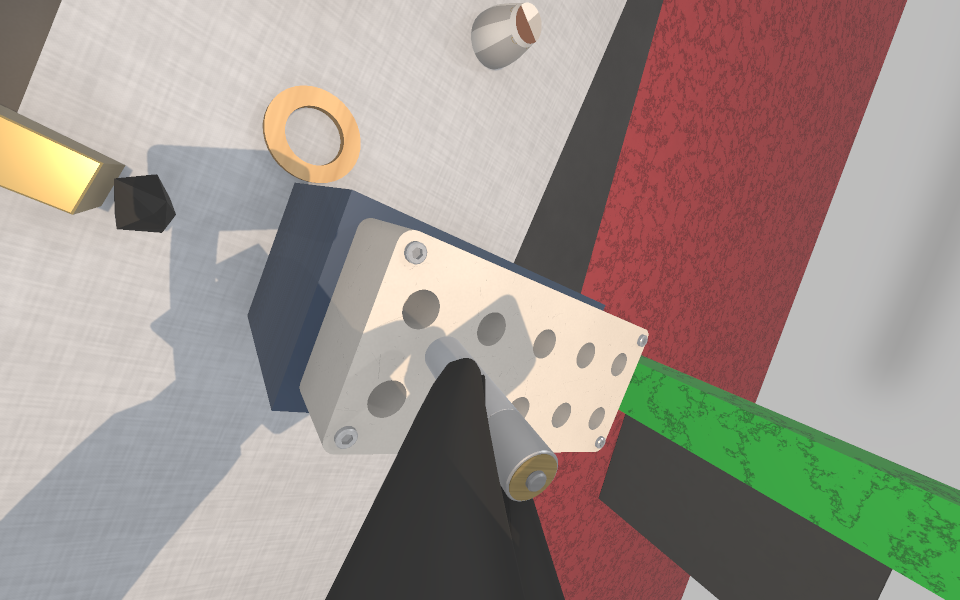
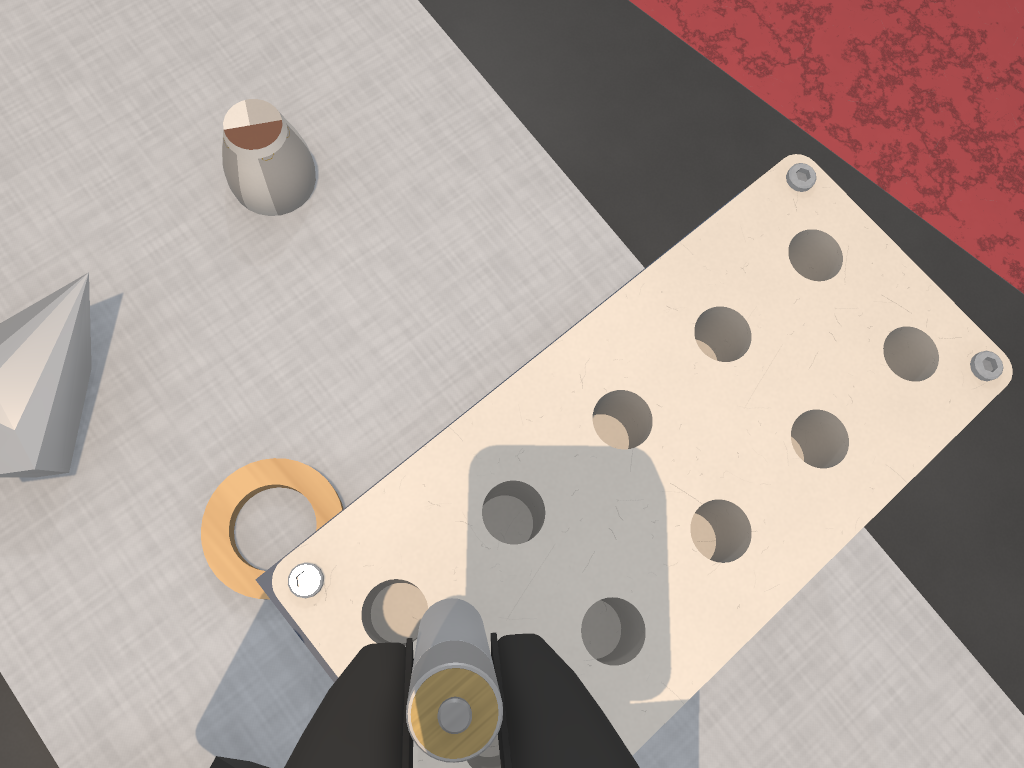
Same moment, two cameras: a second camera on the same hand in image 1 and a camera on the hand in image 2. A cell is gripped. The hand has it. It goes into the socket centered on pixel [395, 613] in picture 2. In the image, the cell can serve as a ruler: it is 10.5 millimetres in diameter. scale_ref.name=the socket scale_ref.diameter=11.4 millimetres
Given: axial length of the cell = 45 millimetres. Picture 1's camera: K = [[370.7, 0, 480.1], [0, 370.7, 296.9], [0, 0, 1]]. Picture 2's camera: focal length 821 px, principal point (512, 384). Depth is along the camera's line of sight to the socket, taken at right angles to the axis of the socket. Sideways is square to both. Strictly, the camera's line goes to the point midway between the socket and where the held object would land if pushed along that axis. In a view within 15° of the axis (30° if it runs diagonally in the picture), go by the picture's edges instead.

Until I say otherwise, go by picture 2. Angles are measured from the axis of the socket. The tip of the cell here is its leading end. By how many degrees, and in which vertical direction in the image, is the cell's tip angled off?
10° up
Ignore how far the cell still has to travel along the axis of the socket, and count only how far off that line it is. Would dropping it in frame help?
No
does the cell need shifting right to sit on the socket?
no
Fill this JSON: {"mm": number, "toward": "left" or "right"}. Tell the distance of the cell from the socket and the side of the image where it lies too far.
{"mm": 9.6, "toward": "right"}
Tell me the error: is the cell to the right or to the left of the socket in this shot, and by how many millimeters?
To the right, 9.6 millimeters
